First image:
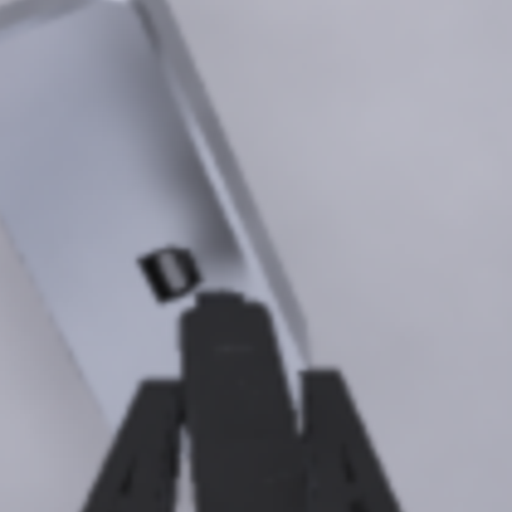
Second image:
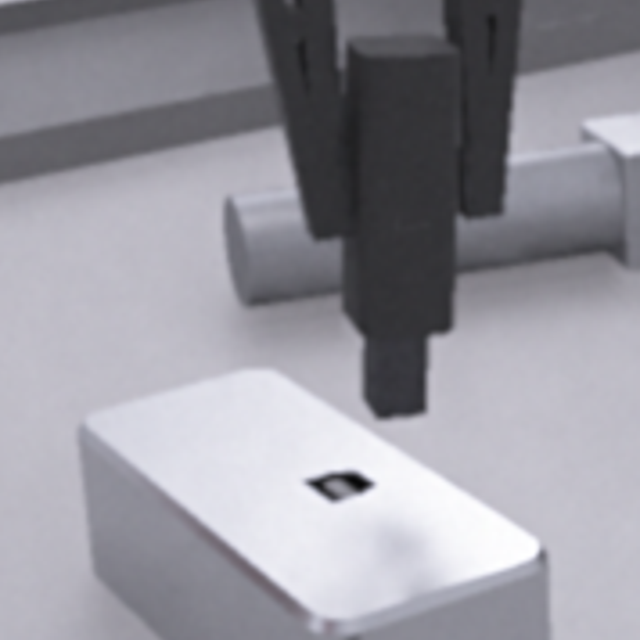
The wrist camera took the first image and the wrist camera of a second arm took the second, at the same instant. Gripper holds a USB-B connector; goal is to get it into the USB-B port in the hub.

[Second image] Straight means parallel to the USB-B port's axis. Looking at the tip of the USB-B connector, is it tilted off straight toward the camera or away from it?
Toward
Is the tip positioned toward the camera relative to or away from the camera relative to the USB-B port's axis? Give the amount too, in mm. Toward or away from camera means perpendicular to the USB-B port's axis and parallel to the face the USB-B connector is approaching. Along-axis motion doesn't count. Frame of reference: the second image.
0 mm
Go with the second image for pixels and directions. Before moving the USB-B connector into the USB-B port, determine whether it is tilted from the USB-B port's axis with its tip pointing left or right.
Left
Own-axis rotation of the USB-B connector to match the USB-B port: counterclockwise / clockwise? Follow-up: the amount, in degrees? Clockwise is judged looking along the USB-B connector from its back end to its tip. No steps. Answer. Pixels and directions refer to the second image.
18° counterclockwise
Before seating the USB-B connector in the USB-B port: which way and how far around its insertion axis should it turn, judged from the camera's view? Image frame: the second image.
counterclockwise 18°
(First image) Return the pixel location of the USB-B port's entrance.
(171, 273)
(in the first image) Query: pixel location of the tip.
(221, 313)
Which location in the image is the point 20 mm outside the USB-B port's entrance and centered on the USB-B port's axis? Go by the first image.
(164, 335)
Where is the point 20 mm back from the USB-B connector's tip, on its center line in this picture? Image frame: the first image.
(231, 376)
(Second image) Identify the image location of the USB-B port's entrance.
(341, 484)
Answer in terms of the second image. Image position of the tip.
(395, 409)
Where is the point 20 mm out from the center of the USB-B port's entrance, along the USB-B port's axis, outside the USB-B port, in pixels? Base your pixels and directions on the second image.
(332, 346)
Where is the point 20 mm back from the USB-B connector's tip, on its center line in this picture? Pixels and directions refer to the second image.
(397, 263)
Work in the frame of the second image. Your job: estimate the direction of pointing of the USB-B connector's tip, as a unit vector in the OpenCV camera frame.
[0.00, 0.96, 0.28]
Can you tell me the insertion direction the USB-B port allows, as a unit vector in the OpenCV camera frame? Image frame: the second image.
[0.08, 0.94, 0.34]
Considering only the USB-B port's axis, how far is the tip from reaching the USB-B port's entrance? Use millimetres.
11 mm
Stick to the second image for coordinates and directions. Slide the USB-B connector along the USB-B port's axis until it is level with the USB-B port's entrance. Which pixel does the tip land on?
(399, 482)
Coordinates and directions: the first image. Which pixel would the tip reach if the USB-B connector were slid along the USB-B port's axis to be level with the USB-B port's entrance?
(221, 281)
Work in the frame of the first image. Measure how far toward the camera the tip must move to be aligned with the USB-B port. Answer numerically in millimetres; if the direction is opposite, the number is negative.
1
